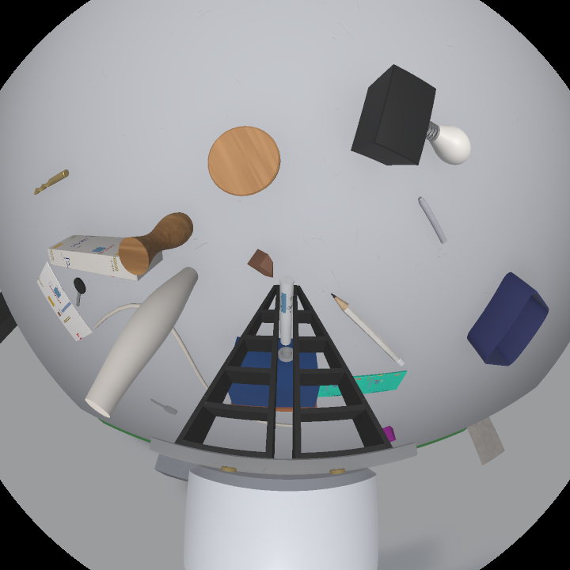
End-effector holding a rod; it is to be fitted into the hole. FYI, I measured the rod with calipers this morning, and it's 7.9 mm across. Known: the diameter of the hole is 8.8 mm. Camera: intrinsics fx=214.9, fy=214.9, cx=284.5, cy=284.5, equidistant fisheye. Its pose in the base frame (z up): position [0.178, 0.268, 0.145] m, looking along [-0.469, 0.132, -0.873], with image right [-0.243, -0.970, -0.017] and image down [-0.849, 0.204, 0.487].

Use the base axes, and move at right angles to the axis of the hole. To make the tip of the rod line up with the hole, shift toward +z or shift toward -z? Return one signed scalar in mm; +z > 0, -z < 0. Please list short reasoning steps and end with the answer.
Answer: Move to the right ≈ 0.7 mm, along [-0.25, -0.97, 0.00]
Move away from the viewer ≈ -3.8 mm, along [0.00, 0.00, -1.00]
z: 0.7 × 0.0 + -3.8 × -1.0 = 3.8 mm
=> 3.8

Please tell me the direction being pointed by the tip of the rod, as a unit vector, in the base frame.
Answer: [-0.94, 0.25, -0.25]

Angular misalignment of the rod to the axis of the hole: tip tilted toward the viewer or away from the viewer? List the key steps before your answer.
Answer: Tip at (285, 341)
50 mm back along its center line: (286, 296)
If it were straight, that would be at (286, 284)
The difference has a component of 10.1 px toward the viewer
At about 0.82 px/mm, that's 10.1 / 0.82 = 12.3 mm
Its rear end leans asin(12.3 / 50) = 14° that way, so its tip points away from the viewer
=> away

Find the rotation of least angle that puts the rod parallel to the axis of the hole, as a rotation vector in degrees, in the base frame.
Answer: [4, 14, 0]

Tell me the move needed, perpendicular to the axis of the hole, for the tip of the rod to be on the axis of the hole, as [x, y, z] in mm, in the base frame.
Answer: [-0.2, -0.7, 3.8]

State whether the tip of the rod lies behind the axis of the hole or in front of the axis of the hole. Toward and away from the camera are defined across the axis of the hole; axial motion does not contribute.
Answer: behind
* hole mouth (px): (286, 352)
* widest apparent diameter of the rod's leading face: 10 px
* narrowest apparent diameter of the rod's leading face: 9 px
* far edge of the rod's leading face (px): (285, 336)
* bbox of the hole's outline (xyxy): [280, 348, 292, 356]
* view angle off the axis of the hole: 43 deg
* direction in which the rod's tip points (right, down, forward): [-0.01, 0.73, 0.69]
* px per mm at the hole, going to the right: 1.3
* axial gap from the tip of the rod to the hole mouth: 9.3 mm
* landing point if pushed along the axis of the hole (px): (285, 349)
